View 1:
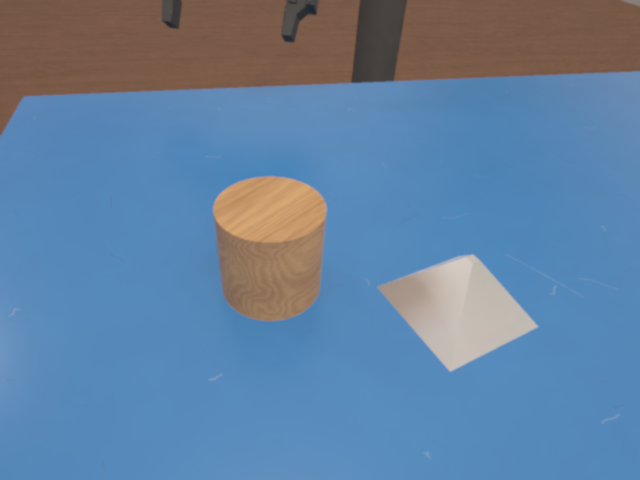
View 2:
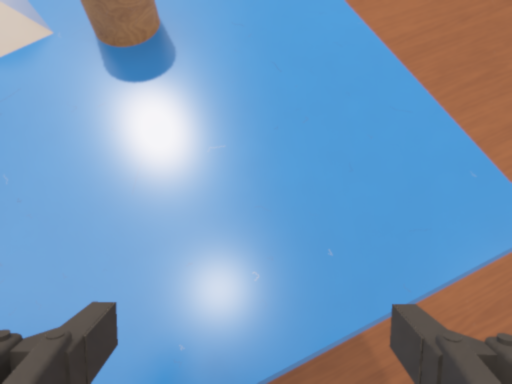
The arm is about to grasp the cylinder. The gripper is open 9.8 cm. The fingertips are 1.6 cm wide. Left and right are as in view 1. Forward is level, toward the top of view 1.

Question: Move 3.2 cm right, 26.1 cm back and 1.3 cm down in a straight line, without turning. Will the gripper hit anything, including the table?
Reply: Yes.
